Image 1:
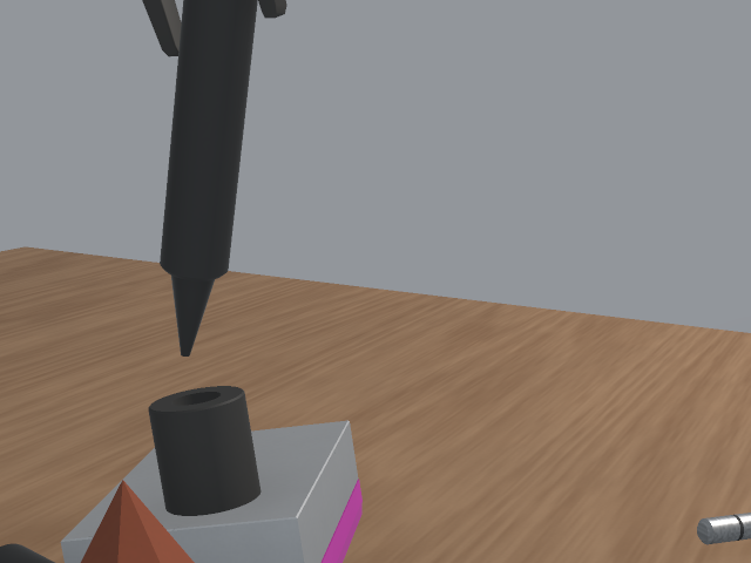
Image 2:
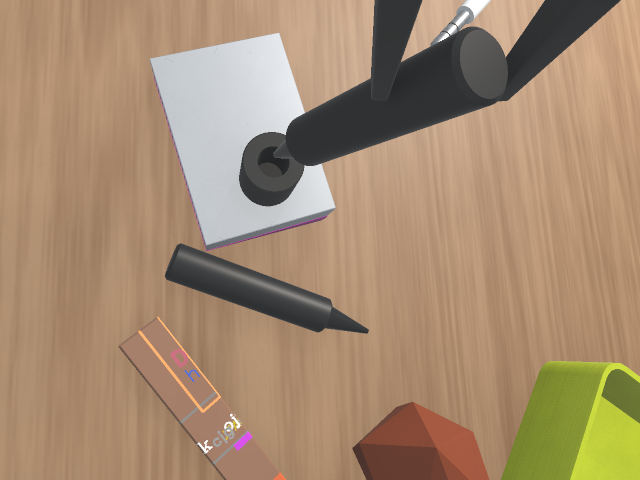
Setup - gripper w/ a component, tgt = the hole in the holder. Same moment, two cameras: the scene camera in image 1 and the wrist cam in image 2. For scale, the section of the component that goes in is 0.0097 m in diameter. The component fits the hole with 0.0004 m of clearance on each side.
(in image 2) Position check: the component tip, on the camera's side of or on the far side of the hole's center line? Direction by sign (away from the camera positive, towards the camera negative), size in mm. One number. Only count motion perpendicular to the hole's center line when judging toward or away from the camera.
-0.8
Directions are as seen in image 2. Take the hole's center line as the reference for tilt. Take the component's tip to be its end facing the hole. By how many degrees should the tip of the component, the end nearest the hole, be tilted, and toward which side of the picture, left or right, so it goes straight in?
20° to the right
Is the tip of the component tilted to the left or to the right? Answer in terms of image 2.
The tip is tilted to the left.
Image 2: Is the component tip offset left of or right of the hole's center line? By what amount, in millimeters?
Left, 0.2 mm
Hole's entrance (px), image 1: [196, 398]
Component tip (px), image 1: [185, 354]
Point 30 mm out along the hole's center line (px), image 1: [172, 260]
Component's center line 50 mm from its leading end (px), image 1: [208, 126]
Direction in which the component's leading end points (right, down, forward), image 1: [-0.14, 0.93, 0.35]
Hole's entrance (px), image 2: [273, 161]
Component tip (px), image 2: [275, 154]
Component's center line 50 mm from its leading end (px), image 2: [373, 112]
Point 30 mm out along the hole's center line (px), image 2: [285, 130]
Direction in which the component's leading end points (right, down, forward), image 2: [-0.52, 0.05, 0.85]
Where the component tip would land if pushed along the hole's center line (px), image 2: [272, 163]
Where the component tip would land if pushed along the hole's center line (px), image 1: [192, 399]
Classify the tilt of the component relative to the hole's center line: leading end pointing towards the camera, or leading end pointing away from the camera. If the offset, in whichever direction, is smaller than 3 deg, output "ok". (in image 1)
Away
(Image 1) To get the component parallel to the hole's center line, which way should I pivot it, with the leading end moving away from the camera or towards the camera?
Towards
